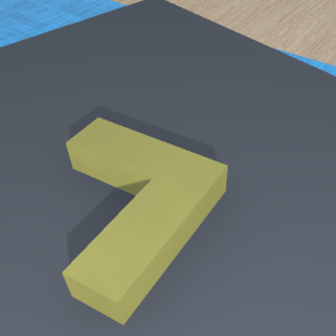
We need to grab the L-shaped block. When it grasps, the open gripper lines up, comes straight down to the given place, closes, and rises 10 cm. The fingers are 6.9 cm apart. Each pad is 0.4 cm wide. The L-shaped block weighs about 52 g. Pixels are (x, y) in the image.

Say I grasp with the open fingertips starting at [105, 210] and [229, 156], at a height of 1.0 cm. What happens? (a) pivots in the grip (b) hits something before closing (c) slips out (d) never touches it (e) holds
e
